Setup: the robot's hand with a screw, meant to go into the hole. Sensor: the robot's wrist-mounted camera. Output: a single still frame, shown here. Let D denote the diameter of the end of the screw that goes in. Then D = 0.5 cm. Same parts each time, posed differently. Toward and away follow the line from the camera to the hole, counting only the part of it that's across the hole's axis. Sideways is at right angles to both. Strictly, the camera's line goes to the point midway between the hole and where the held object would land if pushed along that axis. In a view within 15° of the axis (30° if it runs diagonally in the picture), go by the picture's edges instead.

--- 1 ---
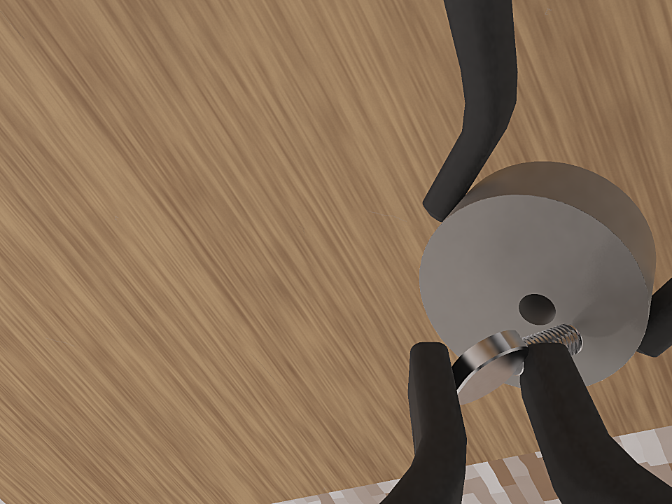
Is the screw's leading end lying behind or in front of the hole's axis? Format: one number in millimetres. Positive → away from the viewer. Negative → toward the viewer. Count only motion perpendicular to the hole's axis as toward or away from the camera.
0.9

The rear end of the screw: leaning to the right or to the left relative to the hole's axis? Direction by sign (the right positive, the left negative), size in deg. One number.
-34.4

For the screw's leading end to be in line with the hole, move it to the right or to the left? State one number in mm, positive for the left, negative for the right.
6.1

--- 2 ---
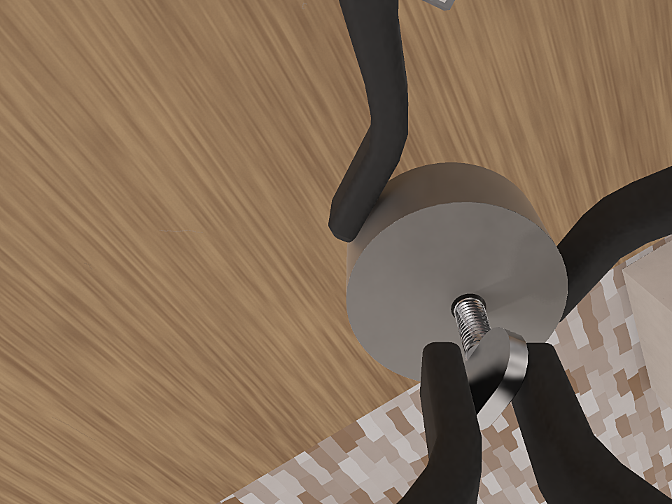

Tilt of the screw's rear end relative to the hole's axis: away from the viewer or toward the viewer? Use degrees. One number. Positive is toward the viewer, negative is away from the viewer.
0.0

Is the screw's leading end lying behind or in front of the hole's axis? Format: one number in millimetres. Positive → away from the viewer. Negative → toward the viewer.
0.0

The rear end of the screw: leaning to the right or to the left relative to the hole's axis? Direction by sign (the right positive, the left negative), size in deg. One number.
0.0

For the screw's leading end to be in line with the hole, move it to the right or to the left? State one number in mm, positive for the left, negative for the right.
0.0

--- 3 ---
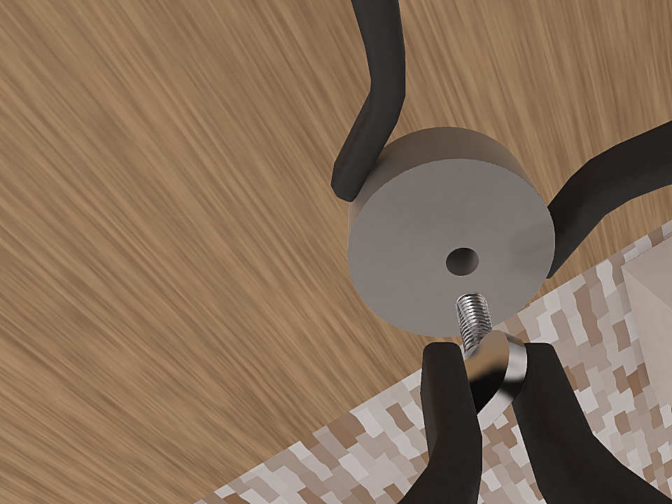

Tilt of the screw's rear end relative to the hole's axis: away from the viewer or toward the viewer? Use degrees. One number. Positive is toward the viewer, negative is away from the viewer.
-5.0

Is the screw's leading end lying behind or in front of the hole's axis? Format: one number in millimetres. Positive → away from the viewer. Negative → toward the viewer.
1.8

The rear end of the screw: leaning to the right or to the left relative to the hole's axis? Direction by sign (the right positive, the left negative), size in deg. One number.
-2.9

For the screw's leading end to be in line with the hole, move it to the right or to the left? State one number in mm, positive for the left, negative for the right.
-0.6

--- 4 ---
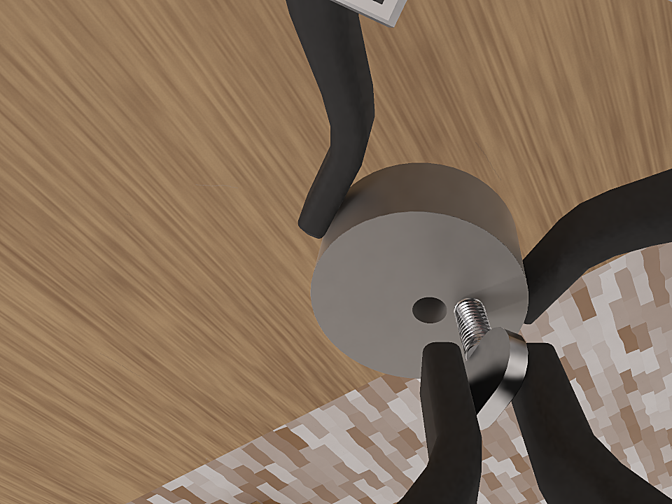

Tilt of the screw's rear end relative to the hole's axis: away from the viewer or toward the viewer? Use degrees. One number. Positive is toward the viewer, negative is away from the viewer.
4.9

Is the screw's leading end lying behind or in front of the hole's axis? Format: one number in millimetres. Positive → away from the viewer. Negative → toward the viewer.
-0.6

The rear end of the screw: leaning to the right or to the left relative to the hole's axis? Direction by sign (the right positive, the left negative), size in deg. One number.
6.8

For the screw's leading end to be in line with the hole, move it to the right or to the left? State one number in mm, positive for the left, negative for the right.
6.4

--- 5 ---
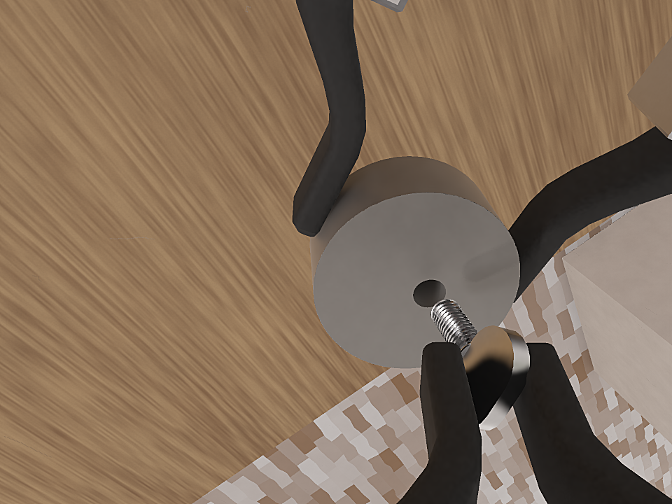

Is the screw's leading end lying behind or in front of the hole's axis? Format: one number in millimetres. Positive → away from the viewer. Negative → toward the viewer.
-0.3

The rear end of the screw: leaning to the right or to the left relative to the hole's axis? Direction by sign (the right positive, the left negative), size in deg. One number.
7.5

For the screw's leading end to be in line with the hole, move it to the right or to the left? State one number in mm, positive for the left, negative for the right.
1.3
